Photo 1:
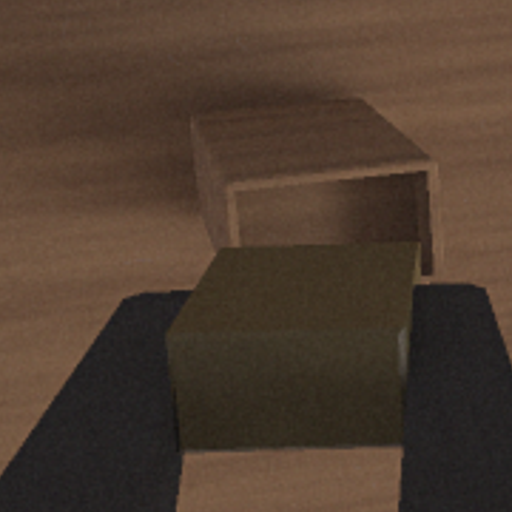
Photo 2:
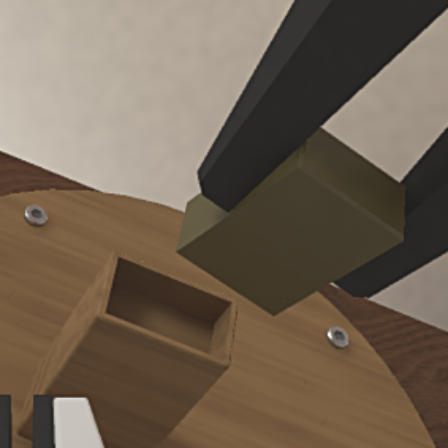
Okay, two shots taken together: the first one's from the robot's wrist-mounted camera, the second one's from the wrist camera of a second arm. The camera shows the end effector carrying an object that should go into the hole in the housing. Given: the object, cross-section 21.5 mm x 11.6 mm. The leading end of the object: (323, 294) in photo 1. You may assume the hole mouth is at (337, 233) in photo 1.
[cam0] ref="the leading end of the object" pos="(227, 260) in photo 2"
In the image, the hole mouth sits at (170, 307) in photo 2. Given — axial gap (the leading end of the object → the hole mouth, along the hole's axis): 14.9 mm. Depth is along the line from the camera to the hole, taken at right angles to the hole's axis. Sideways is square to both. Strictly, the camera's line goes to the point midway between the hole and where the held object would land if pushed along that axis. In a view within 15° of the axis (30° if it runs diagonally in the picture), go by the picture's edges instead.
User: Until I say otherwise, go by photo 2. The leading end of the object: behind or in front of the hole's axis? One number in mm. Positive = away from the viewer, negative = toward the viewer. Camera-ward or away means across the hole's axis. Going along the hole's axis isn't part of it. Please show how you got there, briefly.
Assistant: Photo 2: leading end at (227, 260), hole at (170, 307)
Photo 1: leading end at (323, 294), hole at (337, 233)
Let g be the gap along the axis, d the offset away from photo 2's camera, and s the offset to the right in photo 2
s ≈ 2.9 mm
In photo 2 it looks 12.6 mm out along the axis: 0.64 g + 0.77 d - 0.01 s = 12.6
In photo 1 it looks -5.0 mm across the axis (right is positive): -0.78 d - 0.63 s = -5.0
Solving: g = 14.8 mm, d = 4.1 mm
Answer: 4.1
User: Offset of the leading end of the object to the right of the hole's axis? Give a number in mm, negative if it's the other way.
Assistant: 2.9
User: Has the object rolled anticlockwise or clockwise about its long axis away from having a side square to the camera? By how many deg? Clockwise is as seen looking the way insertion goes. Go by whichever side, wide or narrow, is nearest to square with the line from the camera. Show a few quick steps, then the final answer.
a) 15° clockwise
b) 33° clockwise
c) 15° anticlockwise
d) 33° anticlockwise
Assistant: Across its leading end, its midline runs from (181, 229) to (272, 290)
Square to the camera, that would run from (194, 211) to (261, 310)
So it's rolled about 33° anticlockwise
Answer: d
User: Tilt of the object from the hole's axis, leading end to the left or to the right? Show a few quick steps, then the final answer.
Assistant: Leading end at (227, 260)
30 mm back along its center line: (349, 180)
If it were straight, that would be at (308, 158)
The difference has a component of 46.9 px to the right
At about 6.56 px/mm, that's 46.9 / 6.56 = 7.1 mm
Its rear end leans asin(7.1 / 30) = 14° that way, so its leading end points to the left
Answer: left
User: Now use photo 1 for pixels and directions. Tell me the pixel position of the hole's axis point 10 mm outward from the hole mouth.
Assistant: (351, 254)
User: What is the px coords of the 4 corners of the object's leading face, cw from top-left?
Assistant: (227, 250), (414, 245), (418, 337), (234, 342)
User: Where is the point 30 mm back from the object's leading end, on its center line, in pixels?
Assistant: (290, 388)
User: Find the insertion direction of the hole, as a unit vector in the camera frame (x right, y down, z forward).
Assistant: [-0.27, -0.27, 0.92]
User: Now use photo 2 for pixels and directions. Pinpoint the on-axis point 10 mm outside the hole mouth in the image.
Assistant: (192, 278)
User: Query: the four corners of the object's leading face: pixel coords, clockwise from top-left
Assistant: (187, 207), (276, 267), (269, 313), (176, 252)
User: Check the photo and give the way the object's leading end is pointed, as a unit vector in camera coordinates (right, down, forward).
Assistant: [-0.52, 0.52, 0.67]
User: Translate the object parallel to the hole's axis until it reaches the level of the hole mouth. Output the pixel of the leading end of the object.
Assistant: (193, 303)
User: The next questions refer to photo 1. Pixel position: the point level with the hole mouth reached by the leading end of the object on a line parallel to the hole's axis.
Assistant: (304, 260)
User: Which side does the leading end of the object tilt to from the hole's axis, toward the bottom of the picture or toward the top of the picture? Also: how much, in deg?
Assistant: 0°
